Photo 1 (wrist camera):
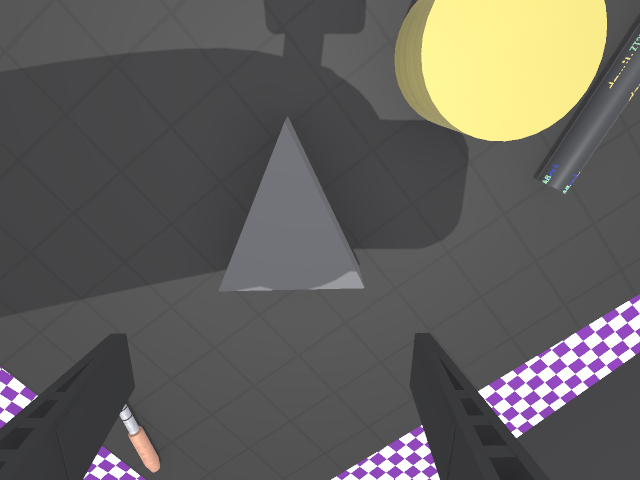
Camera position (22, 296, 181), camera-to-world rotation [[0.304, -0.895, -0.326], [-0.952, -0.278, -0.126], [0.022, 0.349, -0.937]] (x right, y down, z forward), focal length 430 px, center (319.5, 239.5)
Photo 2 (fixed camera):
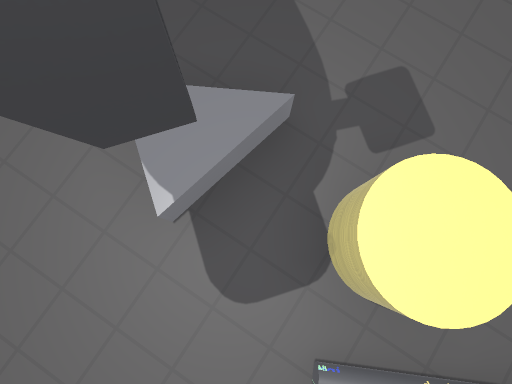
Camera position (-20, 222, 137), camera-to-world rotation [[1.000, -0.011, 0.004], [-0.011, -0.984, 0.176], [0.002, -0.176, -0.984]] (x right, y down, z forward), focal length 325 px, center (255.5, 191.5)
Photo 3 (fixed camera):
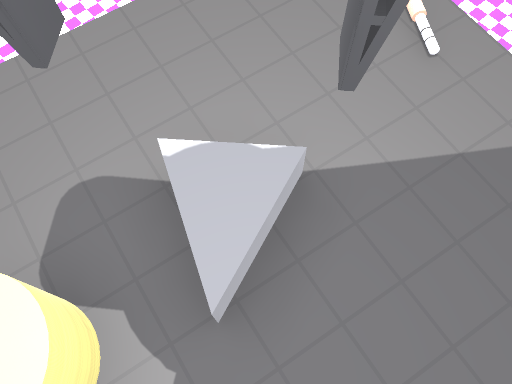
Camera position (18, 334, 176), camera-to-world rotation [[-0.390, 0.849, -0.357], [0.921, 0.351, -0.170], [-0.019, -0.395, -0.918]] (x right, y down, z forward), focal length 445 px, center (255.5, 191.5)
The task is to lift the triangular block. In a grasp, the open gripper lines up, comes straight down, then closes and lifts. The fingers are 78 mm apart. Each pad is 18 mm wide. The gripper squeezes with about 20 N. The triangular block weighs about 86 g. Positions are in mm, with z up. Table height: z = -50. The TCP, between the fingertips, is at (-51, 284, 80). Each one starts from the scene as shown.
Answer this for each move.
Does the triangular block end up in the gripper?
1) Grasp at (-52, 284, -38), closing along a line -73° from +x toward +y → Yes
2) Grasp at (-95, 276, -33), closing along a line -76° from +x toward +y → No
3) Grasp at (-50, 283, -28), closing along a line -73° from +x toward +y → Yes
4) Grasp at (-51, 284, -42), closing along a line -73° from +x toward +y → Yes
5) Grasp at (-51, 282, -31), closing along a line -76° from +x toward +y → Yes
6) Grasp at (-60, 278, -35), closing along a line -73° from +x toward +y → Yes
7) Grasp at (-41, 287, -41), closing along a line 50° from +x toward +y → No
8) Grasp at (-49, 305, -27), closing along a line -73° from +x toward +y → No
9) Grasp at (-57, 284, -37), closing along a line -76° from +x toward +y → Yes
